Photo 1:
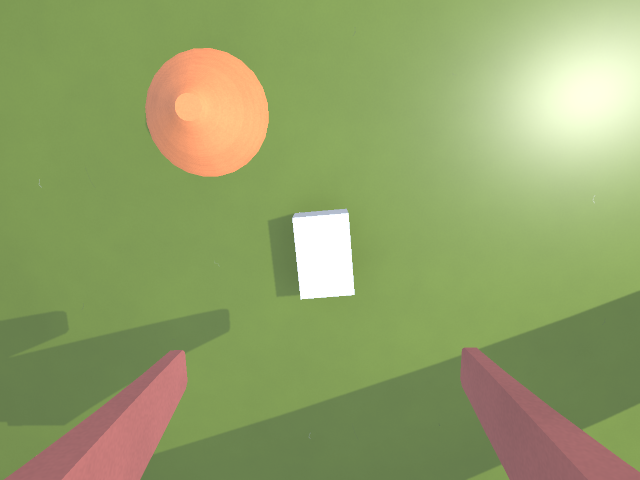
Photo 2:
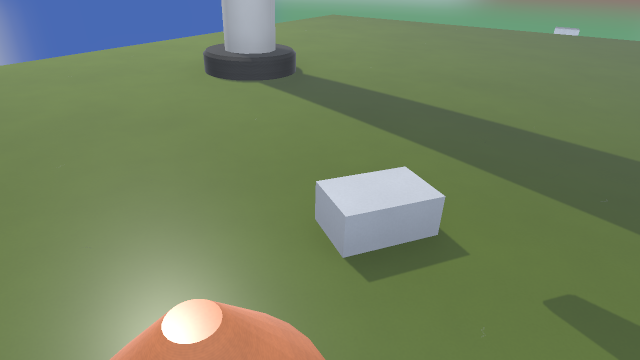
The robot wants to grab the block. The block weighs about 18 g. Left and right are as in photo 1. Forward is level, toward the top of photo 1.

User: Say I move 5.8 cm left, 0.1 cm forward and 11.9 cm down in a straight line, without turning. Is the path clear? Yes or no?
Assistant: No
